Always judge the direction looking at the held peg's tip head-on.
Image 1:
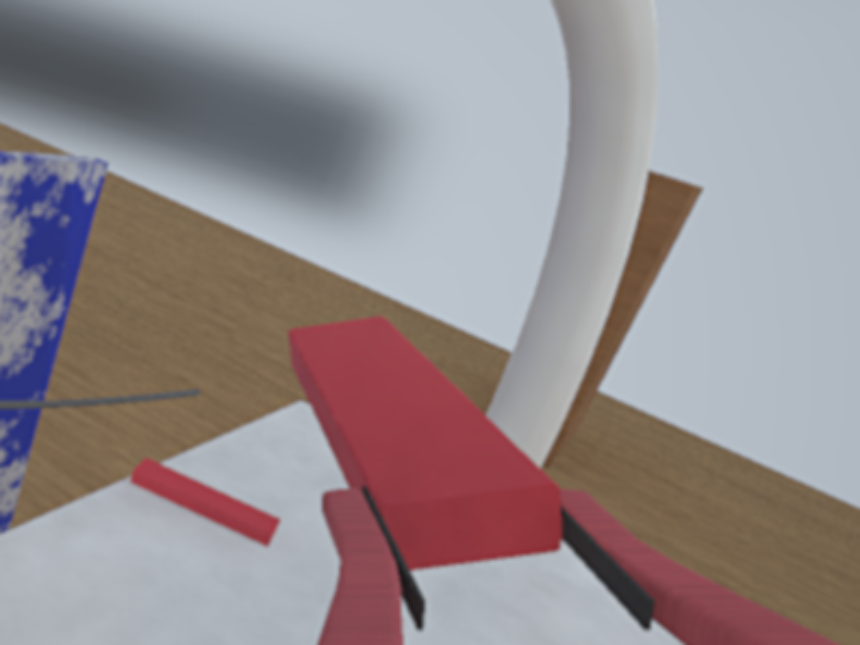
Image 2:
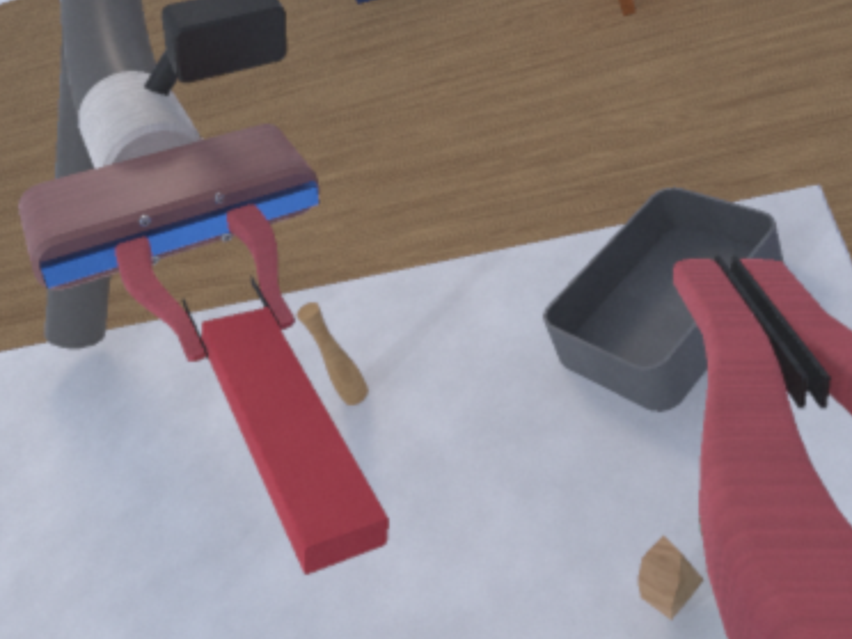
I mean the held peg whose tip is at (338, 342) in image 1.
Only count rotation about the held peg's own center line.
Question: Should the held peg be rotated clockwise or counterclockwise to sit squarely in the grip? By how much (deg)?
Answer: counterclockwise, 8°
